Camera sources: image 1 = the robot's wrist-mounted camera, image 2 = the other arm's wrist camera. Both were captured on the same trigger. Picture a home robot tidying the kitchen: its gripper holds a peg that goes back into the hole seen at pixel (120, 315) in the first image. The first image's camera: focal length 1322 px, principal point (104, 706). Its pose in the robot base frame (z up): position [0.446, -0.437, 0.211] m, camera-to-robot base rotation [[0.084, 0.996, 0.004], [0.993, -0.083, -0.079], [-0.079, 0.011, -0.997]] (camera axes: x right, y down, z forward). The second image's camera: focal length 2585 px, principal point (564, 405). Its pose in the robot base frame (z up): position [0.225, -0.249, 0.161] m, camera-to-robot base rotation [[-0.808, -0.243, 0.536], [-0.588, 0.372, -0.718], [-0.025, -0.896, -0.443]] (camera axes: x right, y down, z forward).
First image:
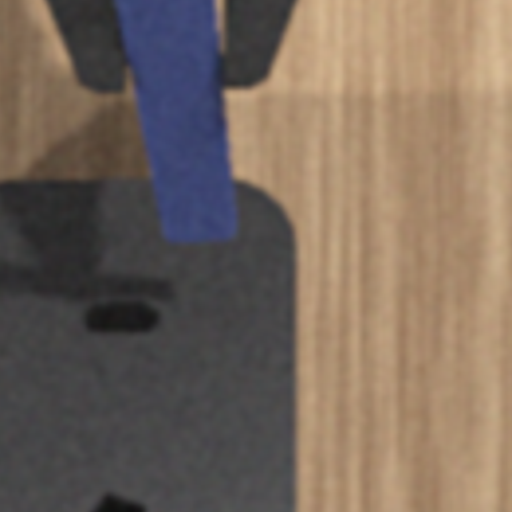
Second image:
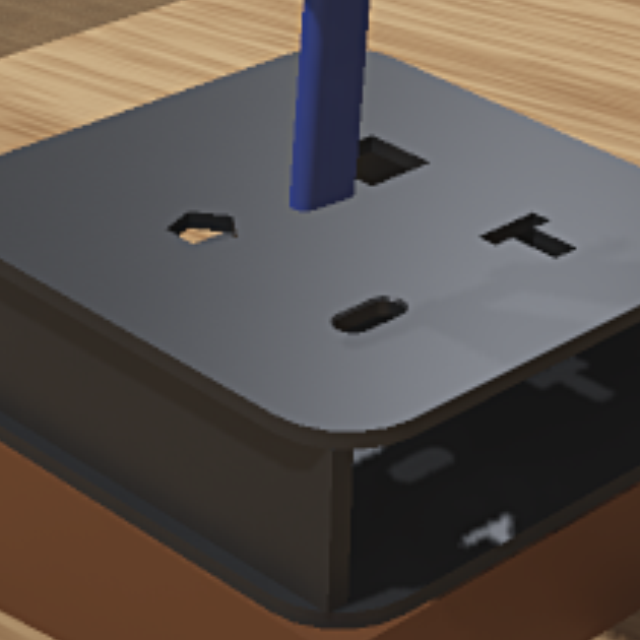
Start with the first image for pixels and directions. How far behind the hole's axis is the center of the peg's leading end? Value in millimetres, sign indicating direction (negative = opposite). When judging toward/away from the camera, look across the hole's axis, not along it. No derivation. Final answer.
1.3
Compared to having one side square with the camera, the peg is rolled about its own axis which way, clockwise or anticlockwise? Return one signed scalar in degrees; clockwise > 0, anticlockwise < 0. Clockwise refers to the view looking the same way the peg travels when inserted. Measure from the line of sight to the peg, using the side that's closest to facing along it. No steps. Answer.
8.2
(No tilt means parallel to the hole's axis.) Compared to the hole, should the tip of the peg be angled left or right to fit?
Left.
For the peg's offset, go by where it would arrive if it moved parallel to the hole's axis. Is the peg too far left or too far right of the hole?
right
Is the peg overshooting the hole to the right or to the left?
right
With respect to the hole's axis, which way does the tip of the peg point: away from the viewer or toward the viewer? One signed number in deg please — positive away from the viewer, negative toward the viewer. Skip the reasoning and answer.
-0.4
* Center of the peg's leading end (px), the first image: (200, 228)
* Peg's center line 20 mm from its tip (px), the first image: (185, 131)
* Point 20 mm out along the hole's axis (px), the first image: (109, 242)
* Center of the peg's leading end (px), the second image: (321, 199)
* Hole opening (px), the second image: (369, 314)
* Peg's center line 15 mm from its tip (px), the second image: (332, 63)
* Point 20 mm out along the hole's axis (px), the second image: (375, 150)
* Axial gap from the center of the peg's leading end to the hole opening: 18.3 mm
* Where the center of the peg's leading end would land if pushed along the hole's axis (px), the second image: (318, 352)
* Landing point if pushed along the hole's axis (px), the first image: (200, 297)
